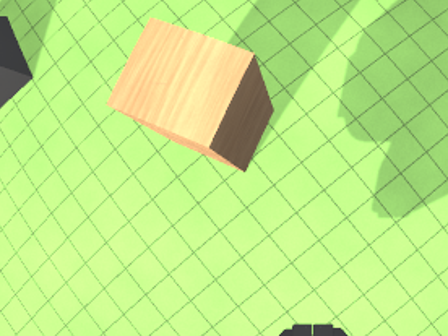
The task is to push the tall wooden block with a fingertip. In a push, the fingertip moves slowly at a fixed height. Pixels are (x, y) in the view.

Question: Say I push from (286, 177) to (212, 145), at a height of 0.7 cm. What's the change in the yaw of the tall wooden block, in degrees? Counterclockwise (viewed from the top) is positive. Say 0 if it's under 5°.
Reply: -51
